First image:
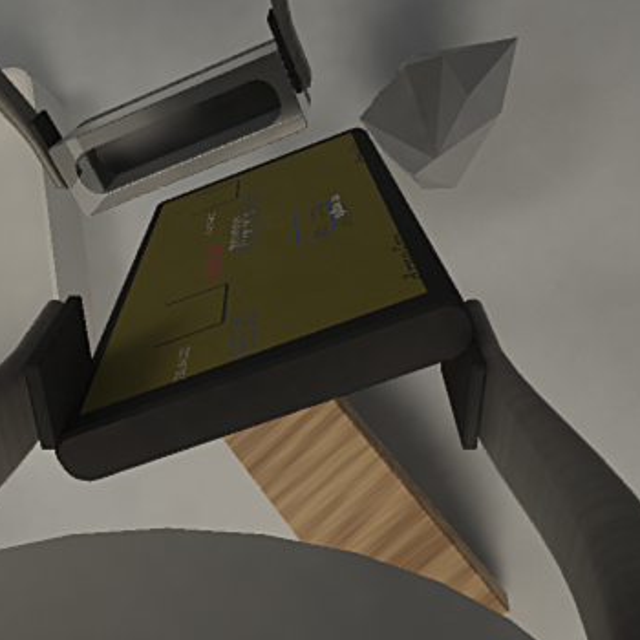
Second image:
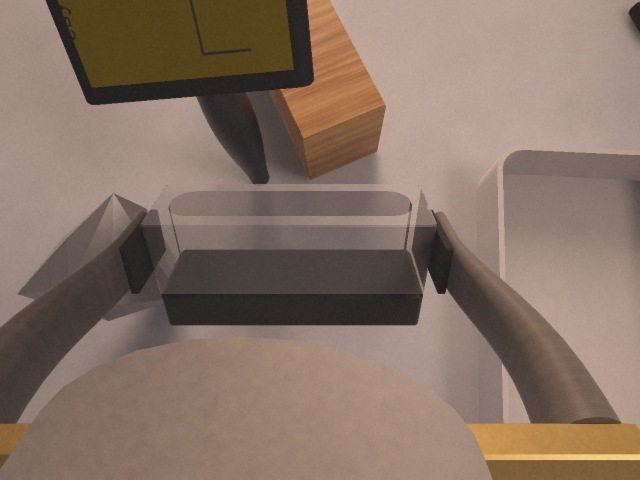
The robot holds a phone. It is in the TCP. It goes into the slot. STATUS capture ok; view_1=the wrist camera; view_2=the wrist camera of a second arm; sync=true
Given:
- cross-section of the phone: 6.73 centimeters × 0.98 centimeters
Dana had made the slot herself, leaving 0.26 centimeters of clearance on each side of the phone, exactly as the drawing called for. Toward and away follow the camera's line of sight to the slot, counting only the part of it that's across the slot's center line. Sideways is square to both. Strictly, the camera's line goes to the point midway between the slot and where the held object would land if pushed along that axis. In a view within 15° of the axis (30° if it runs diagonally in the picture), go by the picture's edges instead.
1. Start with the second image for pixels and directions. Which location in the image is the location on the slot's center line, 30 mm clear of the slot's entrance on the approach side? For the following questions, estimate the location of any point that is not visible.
(286, 101)

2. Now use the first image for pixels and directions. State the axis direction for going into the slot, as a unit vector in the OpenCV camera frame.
[0.03, -0.50, 0.87]

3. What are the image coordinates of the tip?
(262, 180)

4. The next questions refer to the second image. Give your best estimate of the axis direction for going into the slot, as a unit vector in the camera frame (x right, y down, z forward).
[0.00, 0.82, 0.58]

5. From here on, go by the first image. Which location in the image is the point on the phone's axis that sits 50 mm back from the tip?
(261, 235)

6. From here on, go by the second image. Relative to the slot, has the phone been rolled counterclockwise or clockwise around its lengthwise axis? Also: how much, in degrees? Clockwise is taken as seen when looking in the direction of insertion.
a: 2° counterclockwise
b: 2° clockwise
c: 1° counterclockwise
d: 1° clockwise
b

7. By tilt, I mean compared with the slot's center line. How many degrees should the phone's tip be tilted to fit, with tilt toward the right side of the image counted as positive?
-5°

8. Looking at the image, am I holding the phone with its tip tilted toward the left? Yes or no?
No

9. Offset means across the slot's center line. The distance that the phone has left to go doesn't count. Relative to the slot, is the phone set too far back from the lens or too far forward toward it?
Too far back from the lens, 20 mm.

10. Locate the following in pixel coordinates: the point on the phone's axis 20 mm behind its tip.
(180, 15)

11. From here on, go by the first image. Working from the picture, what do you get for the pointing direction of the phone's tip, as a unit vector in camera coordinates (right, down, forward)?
[-0.05, -0.47, 0.88]

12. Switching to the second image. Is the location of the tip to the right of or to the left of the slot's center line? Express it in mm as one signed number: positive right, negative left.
-23

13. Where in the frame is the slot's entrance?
(290, 202)

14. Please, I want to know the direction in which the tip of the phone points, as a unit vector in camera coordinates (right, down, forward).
[0.09, 0.81, 0.57]

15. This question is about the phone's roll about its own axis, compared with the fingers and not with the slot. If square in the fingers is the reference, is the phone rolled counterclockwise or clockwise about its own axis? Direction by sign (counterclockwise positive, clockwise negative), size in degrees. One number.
20

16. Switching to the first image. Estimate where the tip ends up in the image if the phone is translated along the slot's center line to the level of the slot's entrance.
(269, 154)

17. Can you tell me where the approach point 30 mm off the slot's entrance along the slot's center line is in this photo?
(156, 164)

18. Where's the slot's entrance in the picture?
(175, 139)

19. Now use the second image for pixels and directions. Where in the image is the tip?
(200, 92)

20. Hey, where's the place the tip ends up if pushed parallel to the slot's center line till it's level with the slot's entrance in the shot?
(214, 179)

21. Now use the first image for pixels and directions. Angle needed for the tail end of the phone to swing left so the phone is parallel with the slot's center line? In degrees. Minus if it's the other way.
3

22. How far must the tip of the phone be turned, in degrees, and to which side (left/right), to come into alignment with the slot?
3 degrees, right

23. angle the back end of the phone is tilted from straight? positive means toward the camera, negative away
+4°

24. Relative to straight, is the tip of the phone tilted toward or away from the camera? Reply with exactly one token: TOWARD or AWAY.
AWAY
